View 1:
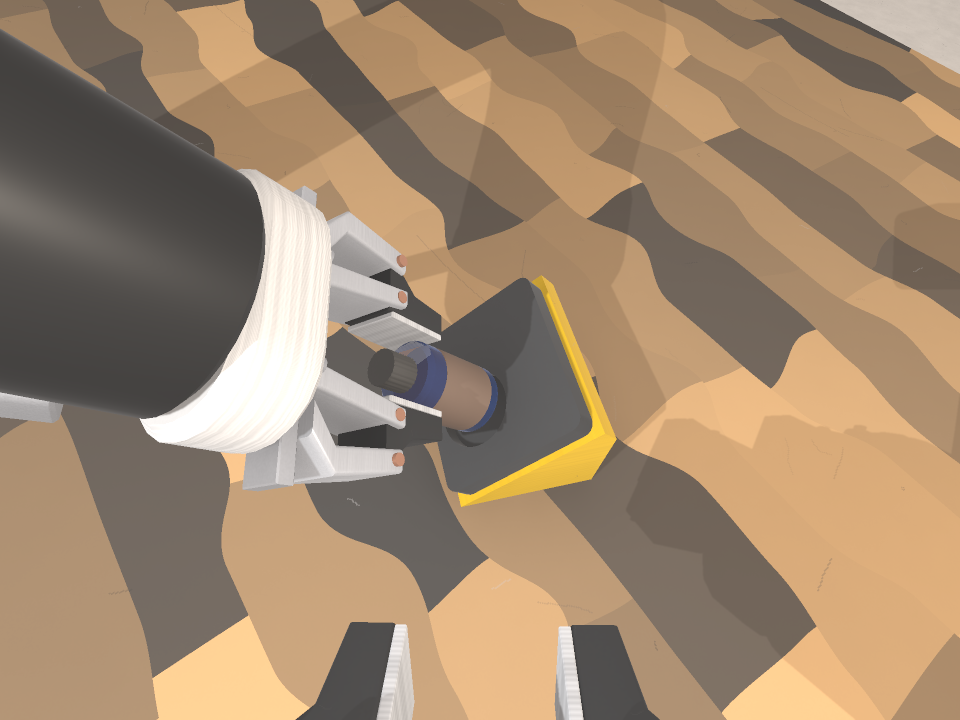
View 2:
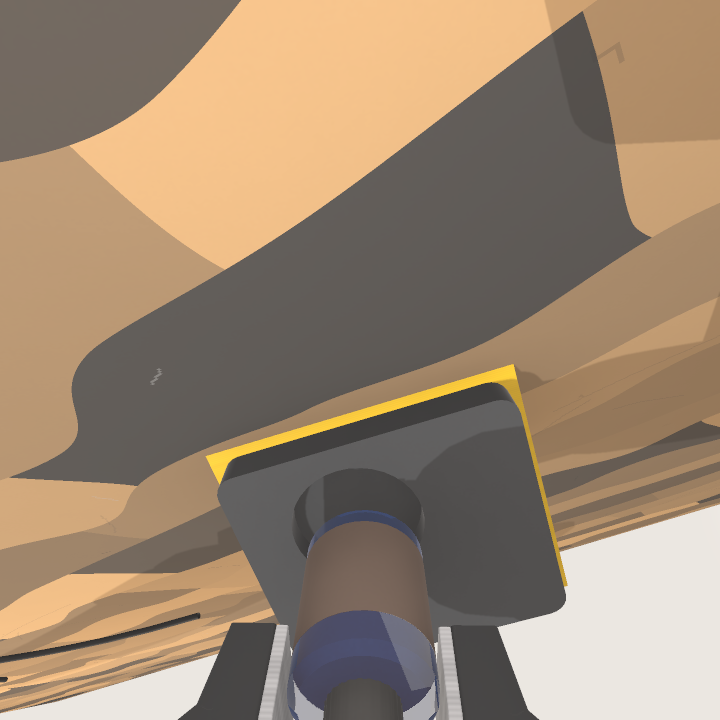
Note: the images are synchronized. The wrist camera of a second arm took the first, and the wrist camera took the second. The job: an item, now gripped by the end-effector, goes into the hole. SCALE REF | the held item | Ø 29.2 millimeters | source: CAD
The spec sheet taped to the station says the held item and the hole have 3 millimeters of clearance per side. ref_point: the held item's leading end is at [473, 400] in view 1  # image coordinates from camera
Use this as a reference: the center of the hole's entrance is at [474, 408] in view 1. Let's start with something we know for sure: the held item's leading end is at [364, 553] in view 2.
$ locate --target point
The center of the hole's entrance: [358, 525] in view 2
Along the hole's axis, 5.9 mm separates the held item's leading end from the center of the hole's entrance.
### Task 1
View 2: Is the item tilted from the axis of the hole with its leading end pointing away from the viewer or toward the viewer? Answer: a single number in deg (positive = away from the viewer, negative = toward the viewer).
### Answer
1.3
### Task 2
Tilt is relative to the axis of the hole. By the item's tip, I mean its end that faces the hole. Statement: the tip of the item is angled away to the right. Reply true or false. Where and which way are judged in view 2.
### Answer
true
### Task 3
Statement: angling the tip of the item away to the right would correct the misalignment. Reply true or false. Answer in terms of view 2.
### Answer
false
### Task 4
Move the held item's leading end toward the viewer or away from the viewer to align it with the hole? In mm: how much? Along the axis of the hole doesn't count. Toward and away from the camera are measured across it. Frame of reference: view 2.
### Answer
toward, 4 mm
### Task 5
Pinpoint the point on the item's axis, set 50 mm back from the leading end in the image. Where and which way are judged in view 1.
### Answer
[391, 370]
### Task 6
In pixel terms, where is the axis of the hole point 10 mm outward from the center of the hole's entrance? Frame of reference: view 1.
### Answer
[460, 402]
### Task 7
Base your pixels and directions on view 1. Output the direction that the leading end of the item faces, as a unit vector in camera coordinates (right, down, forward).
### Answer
[0.61, 0.27, 0.74]
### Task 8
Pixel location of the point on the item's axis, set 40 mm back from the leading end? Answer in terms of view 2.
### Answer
[363, 690]
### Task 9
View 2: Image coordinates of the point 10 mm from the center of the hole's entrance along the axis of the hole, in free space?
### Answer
[358, 550]
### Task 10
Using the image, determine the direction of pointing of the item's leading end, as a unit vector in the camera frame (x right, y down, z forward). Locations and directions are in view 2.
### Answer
[0.01, -0.34, 0.94]
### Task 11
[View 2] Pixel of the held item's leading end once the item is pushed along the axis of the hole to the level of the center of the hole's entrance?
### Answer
[364, 538]
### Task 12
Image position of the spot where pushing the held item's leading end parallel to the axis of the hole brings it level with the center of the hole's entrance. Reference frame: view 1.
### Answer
[481, 403]
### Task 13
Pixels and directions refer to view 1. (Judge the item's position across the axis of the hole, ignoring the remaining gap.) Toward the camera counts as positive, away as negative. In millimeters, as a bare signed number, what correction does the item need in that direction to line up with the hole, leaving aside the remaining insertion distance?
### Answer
-3
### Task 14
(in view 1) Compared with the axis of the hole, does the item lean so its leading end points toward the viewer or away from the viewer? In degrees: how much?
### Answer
toward, 0.5°
